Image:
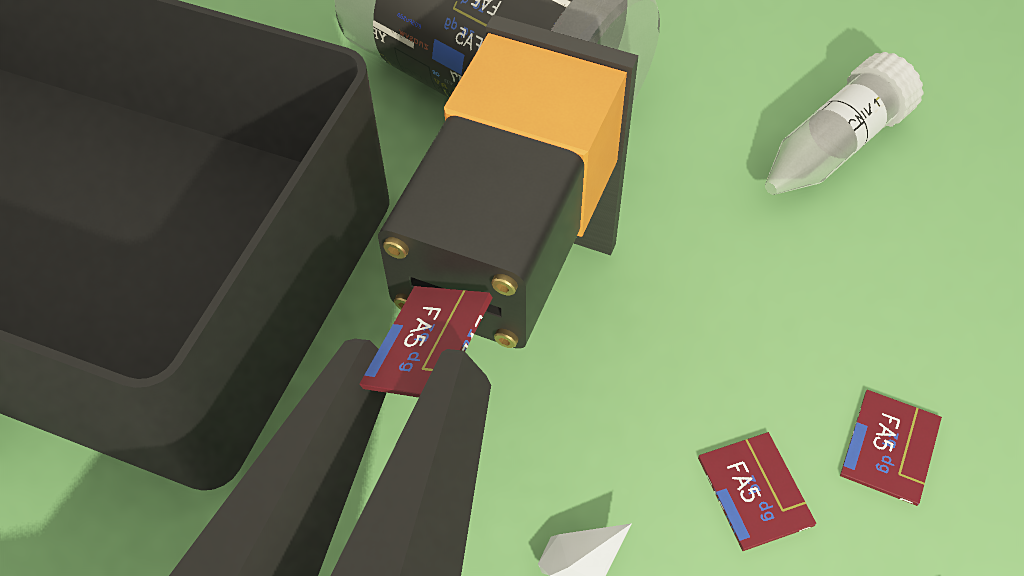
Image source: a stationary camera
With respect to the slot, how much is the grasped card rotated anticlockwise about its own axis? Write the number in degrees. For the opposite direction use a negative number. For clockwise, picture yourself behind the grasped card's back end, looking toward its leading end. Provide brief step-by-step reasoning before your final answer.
Across its leading end, its midline runs from (416, 288) to (491, 294)
Matched to the slot, that would run from (411, 276) to (495, 306)
So it's rolled about 24° anticlockwise
So: +24
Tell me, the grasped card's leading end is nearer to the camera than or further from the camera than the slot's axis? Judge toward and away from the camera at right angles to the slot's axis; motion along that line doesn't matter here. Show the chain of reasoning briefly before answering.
Leading end at (453, 291), slot at (454, 297)
Gap along the axis ≈ 3.1 mm
Pushed straight in, it lands at (457, 282)
Its miss has a component of 14.5 px nearer to the camera
Scale that way ≈ 1.82 px/mm
Offset = 14.5 / 1.82 = 8.0 mm
So: nearer
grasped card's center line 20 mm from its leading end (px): (419, 353)
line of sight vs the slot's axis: 62 degrees
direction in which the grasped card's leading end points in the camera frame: [0.39, -0.77, 0.50]
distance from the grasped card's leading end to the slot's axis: 8.1 mm
